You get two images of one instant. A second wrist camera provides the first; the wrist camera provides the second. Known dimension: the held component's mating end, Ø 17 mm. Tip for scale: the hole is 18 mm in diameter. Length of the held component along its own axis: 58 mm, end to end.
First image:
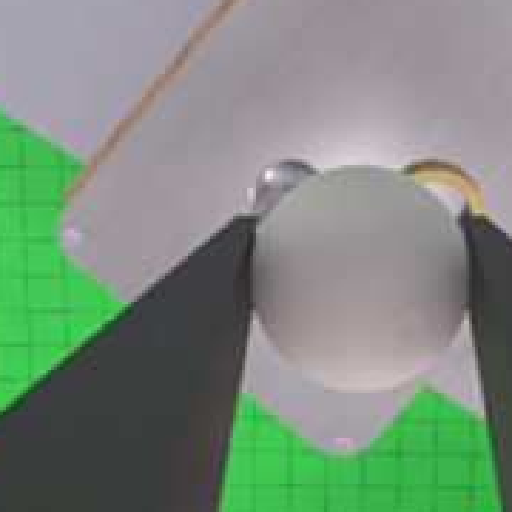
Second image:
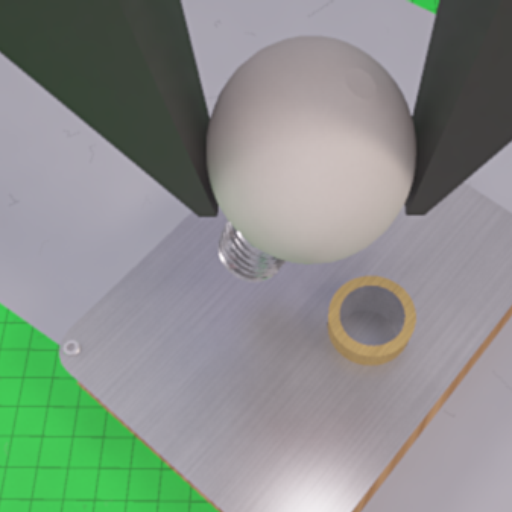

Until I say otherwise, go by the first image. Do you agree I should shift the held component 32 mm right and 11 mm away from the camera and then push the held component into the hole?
Not yet. Swing the held component's rear end 24° left and 3° towards the camera, pivoting on its leading end. Then make that move, and slide it straight in.
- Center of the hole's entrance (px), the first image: (433, 220)
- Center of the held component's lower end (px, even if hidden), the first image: (286, 196)
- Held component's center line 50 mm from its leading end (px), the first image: (387, 303)
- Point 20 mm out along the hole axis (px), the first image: (440, 256)
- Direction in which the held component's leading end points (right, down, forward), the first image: [-0.40, -0.20, 0.89]
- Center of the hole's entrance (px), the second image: (372, 315)
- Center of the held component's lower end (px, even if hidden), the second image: (249, 252)
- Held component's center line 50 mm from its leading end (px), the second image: (337, 118)
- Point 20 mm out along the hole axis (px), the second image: (381, 280)
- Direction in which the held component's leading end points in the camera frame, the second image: [-0.40, 0.24, 0.89]
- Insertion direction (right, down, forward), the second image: [0.00, 0.30, 0.95]
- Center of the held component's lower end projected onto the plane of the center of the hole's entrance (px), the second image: (255, 279)
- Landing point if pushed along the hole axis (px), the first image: (291, 174)

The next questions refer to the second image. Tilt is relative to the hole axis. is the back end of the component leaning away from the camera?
no

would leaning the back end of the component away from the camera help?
yes
